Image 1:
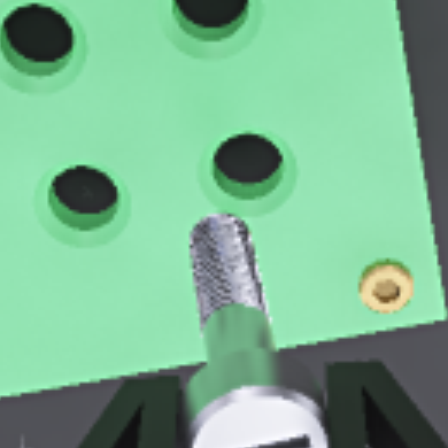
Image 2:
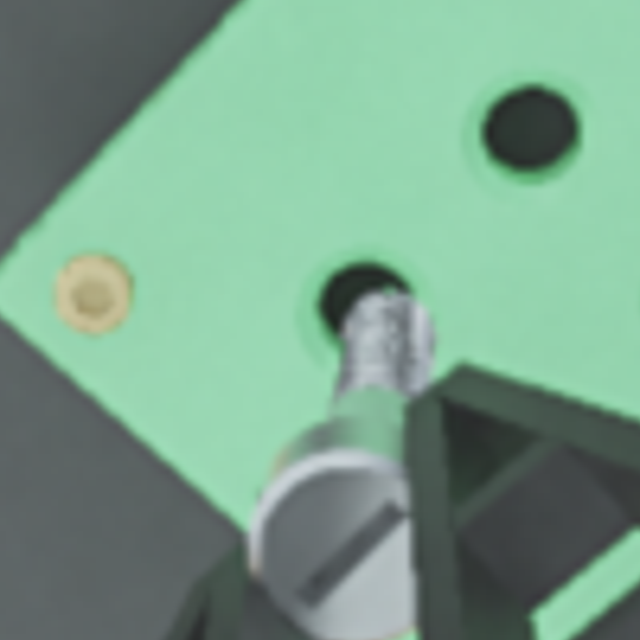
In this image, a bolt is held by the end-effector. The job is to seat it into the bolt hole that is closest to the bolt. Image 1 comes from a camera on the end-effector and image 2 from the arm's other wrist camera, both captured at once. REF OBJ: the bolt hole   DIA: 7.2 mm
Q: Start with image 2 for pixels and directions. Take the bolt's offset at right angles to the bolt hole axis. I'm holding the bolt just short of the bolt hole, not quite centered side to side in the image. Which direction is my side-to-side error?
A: Rightward.
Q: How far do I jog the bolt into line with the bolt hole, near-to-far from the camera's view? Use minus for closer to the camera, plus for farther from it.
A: +2.1 mm
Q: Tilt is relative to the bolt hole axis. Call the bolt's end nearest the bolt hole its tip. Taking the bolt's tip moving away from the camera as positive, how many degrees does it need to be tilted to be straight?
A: 3.1°
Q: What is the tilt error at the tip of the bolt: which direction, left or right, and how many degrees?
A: Right, 5.7°
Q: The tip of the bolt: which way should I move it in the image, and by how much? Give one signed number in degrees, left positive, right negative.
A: 5.7°
